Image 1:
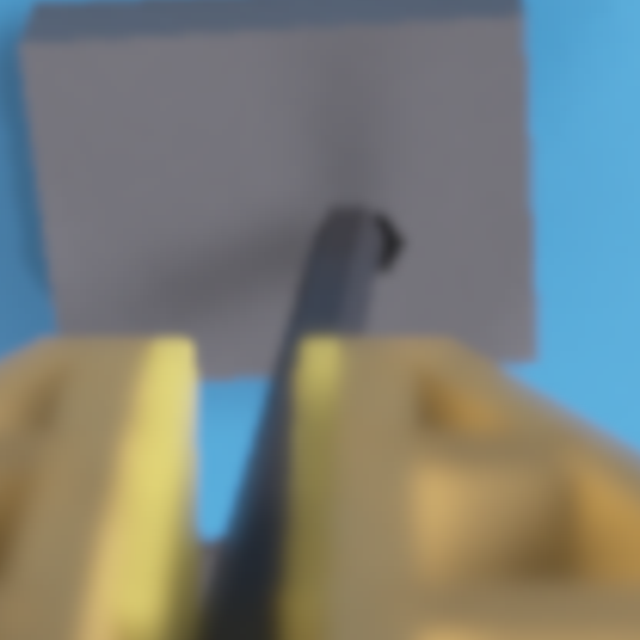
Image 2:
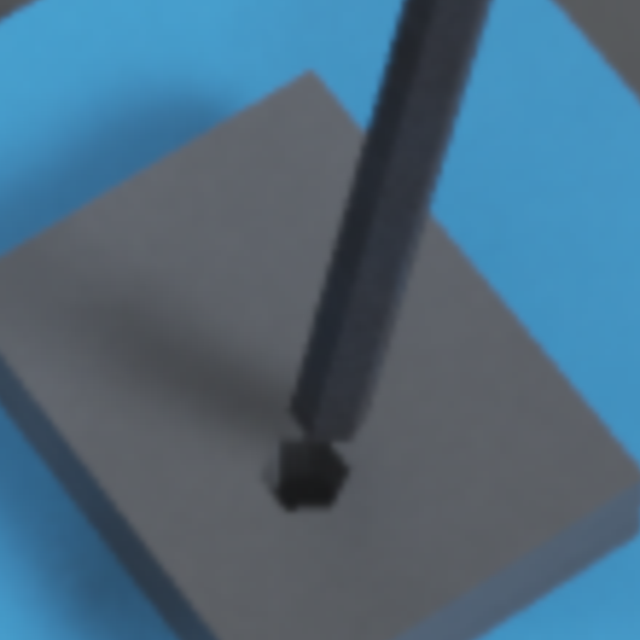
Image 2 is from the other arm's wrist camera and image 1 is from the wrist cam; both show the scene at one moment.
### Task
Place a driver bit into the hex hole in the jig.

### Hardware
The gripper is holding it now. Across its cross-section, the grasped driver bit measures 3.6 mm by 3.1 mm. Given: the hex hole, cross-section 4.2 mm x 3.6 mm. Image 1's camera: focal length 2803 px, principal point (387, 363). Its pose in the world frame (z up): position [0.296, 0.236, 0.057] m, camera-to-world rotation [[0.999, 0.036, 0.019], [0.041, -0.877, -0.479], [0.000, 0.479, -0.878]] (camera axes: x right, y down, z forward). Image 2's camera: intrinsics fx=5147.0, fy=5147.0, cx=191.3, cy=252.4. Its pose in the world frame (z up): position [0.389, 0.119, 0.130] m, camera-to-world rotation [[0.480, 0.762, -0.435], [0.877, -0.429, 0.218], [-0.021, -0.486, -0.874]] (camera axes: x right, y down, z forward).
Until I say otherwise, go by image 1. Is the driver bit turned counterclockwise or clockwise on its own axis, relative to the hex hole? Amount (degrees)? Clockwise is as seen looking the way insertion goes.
3.5 degrees clockwise
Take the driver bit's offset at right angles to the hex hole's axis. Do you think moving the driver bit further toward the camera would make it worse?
Yes
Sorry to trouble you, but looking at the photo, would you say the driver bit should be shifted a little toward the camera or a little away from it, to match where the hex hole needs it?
away
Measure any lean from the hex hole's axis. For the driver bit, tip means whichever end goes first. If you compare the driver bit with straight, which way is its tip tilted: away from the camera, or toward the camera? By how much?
Away from the camera, 12.8 degrees
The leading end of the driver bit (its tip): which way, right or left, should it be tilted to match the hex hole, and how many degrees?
Left, 2.8°
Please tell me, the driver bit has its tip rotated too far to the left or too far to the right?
Too far to the right.
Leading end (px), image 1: (349, 233)
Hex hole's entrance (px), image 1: (367, 244)
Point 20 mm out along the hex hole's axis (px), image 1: (365, 430)
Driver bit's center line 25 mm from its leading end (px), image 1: (317, 361)
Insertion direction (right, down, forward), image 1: [0.00, -0.48, 0.88]
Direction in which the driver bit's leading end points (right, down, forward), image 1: [0.04, -0.27, 0.96]
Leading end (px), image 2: (327, 416)
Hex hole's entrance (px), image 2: (304, 473)
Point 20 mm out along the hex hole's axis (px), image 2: (304, 258)
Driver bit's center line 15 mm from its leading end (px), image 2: (386, 211)
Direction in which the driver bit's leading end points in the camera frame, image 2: [-0.15, 0.61, 0.78]
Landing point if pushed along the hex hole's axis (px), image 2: (327, 439)
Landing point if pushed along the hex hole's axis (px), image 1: (350, 214)
